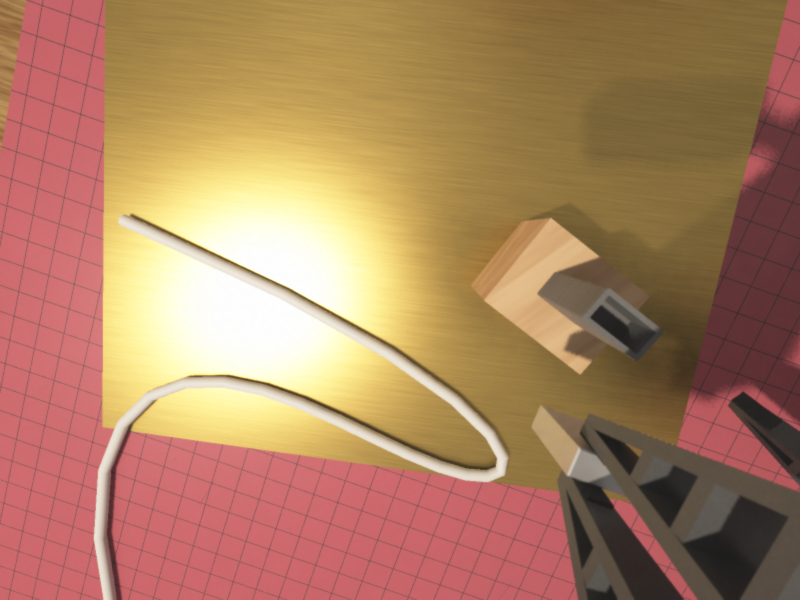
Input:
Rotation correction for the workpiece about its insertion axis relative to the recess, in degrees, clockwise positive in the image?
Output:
+17
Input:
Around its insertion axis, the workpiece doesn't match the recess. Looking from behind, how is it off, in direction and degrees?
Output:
Counter-clockwise by 17°
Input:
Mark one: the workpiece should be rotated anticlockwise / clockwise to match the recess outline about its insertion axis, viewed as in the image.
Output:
clockwise
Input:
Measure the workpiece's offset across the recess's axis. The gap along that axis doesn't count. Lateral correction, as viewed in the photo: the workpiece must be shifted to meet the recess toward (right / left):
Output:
Right
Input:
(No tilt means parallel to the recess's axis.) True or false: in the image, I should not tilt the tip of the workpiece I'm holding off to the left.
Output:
True
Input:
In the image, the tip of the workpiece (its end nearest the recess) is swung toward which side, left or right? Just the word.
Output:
left
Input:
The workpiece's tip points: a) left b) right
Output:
a
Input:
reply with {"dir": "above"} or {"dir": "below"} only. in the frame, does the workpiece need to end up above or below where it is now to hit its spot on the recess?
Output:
{"dir": "above"}
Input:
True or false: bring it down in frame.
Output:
False
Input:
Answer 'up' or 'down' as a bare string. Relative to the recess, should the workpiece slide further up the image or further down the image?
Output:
up
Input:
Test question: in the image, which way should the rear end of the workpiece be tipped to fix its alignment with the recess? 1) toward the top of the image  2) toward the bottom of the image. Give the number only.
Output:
2
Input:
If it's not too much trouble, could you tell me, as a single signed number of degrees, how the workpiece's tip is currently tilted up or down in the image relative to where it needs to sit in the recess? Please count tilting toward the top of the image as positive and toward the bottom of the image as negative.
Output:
-3°
